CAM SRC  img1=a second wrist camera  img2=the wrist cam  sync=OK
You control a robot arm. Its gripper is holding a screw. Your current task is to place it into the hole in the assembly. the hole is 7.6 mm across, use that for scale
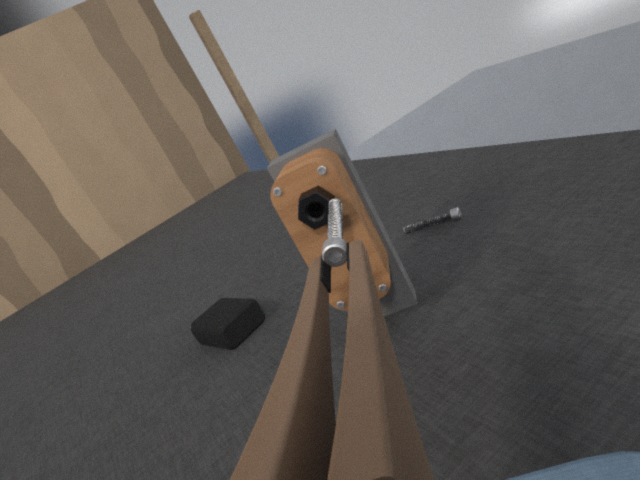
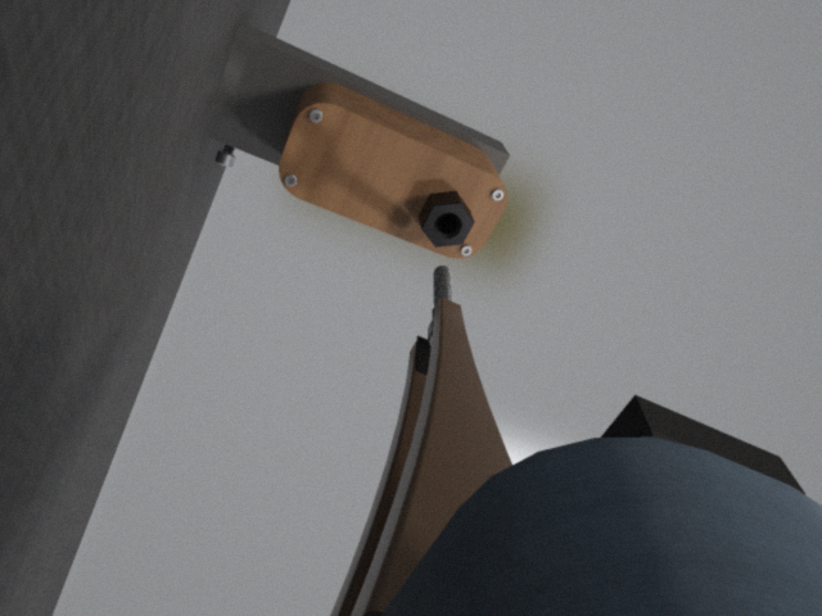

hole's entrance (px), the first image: (315, 211)
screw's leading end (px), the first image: (335, 204)
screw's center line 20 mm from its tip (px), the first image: (335, 226)
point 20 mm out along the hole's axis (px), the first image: (311, 227)
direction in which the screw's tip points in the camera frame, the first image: [0.03, -0.49, 0.87]
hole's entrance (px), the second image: (448, 225)
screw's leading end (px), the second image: (442, 272)
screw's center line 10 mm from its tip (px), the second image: (442, 286)
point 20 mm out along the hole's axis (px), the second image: (456, 252)
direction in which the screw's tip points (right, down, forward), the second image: [0.03, -0.49, 0.87]
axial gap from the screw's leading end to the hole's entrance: 11.5 mm
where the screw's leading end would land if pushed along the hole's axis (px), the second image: (438, 257)
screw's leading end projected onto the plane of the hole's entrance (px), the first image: (336, 196)
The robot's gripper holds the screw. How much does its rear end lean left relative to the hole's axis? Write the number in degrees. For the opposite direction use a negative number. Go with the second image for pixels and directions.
+5
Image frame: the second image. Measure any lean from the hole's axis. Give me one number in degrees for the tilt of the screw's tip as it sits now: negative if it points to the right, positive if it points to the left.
-5°
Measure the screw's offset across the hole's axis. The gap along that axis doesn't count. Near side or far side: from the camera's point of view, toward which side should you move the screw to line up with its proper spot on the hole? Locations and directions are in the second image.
Near side
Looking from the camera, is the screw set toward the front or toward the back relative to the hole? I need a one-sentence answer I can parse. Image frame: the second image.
It is set toward the back.
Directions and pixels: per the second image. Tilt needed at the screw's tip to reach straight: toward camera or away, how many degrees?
Toward, 4°
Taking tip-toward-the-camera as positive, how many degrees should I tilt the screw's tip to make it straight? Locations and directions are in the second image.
4 degrees
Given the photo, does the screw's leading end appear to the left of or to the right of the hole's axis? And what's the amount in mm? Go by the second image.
left, 6.1 mm
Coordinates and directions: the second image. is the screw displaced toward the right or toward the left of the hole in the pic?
toward the left
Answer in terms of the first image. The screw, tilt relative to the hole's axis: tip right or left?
left
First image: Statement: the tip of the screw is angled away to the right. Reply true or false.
false
